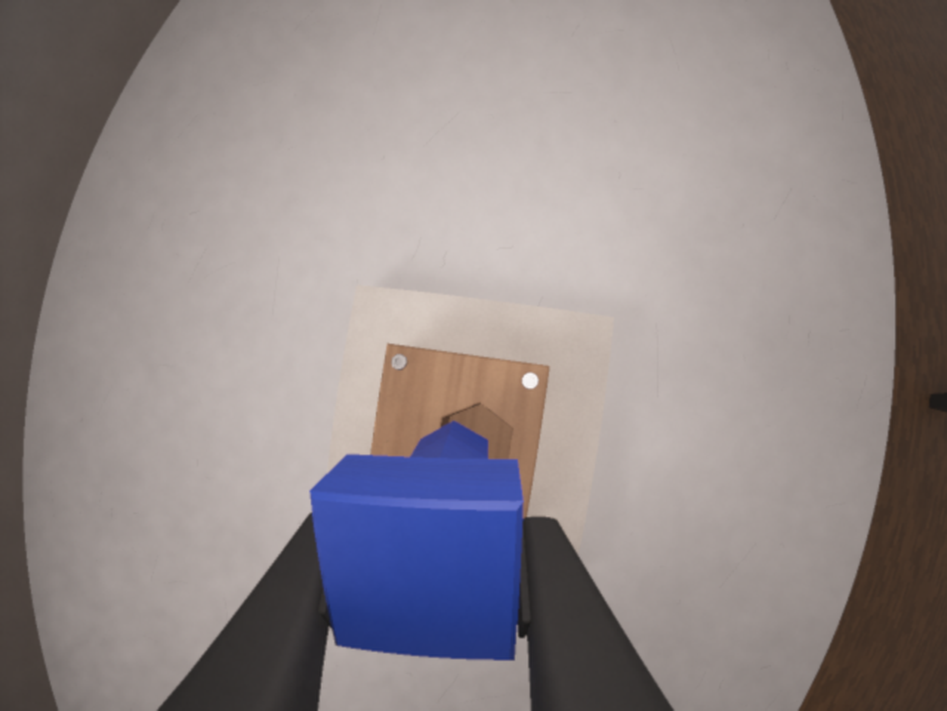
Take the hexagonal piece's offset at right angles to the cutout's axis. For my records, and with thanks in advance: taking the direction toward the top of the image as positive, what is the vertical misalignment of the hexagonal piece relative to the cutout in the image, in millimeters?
-3.8 mm

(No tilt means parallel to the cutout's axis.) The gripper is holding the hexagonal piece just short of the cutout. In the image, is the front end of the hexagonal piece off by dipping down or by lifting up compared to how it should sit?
up

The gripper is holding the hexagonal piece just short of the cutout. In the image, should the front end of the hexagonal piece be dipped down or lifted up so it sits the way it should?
down

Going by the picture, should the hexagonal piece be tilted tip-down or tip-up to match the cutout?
tip-down

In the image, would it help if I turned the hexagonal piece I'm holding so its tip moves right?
Yes

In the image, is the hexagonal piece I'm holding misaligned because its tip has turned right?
No

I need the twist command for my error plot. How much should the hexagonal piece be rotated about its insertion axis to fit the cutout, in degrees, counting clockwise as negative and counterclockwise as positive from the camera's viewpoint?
-8°

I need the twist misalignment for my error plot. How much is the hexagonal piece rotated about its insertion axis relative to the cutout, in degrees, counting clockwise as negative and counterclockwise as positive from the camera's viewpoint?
8°

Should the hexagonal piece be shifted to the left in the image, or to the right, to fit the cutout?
It should be shifted to the right.

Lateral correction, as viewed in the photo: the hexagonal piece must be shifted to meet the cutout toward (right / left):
Right

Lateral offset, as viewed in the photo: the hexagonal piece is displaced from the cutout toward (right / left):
Left
